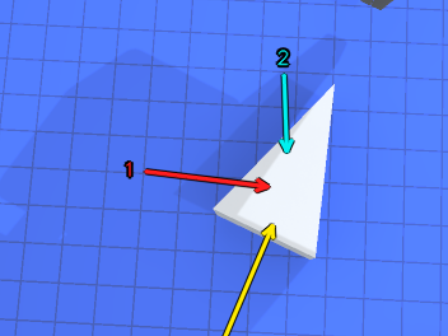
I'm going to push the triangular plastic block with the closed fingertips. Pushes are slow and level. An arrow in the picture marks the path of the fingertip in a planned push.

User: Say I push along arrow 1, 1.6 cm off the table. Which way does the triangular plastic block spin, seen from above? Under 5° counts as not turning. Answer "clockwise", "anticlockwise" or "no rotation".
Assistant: anticlockwise
